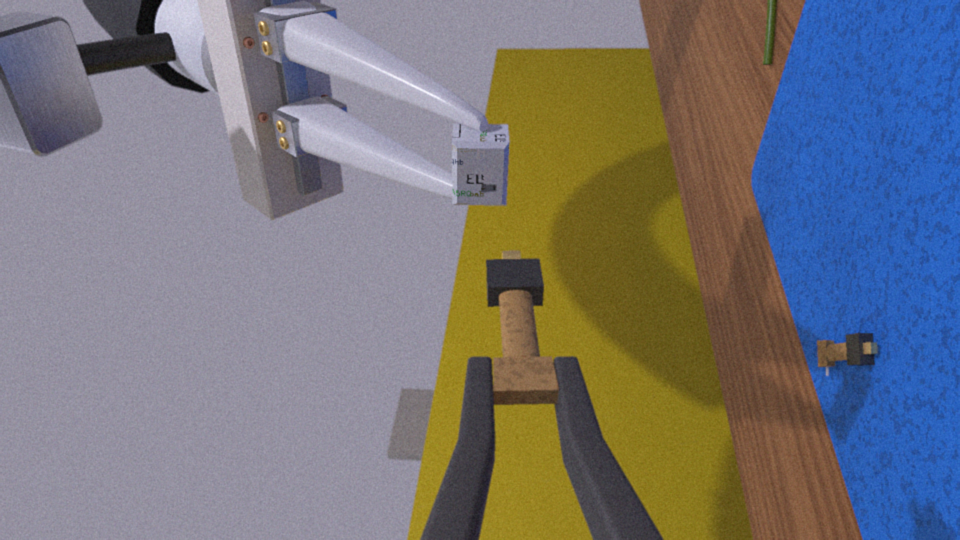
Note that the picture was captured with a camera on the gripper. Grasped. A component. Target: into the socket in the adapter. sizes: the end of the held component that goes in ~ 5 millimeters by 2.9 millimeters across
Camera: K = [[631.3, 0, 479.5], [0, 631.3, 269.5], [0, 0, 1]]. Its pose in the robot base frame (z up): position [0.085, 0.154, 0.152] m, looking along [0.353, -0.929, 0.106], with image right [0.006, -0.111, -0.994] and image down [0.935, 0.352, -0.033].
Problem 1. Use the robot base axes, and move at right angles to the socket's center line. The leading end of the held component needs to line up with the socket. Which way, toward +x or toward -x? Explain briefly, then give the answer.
Move to the right ≈ -5.8 mm, along [-0.06, -0.10, -0.99]
Move away from the viewer ≈ 0.7 mm, along [0.96, -0.27, -0.03]
x: -5.8 × -0.06 + 0.7 × 0.96 = 1.0 mm
=> +x

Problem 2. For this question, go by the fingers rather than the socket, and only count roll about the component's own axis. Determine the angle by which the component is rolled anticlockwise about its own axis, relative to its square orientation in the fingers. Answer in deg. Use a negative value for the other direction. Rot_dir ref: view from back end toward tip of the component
1

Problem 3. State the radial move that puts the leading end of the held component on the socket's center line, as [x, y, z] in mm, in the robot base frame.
[1.0, 0.4, 5.8]

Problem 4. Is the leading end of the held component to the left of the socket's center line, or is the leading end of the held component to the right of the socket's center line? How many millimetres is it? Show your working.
Tip at (511, 254), socket at (488, 188)
Gap along the axis ≈ 41.5 mm
Pushed straight in, it lands at (505, 185)
Its miss has a component of 17.1 px to the right
Scale that way ≈ 2.94 px/mm
Offset = 17.1 / 2.94 = 5.8 mm
=> 5.8 mm right

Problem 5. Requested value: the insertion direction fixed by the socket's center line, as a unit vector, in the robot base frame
[-0.26, -0.96, 0.11]

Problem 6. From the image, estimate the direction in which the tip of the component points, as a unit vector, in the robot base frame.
[-0.26, -0.96, 0.12]

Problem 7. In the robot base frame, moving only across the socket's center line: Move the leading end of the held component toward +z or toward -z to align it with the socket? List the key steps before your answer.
Move to the right ≈ -5.8 mm, along [-0.06, -0.10, -0.99]
Move away from the viewer ≈ 0.7 mm, along [0.96, -0.27, -0.03]
z: -5.8 × -0.99 + 0.7 × -0.03 = 5.7 mm
=> +z

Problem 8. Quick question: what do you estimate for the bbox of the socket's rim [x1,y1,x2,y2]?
[481, 184, 496, 192]

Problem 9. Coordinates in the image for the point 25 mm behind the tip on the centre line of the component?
(516, 309)

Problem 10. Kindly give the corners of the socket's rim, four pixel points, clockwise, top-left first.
(481, 184), (496, 184), (496, 192), (481, 192)

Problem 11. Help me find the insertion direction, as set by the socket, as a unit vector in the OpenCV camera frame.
[0.00, -0.59, 0.81]

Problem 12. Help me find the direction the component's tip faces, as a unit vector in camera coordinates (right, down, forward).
[-0.02, -0.58, 0.81]

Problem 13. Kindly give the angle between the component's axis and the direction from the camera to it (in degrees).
34
